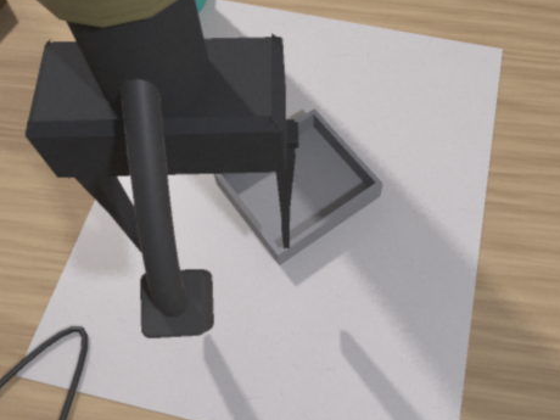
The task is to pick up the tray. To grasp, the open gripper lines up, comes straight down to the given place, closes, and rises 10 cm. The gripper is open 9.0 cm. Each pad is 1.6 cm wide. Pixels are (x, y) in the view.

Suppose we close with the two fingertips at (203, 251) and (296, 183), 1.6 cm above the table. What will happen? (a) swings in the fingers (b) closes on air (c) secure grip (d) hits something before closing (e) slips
c
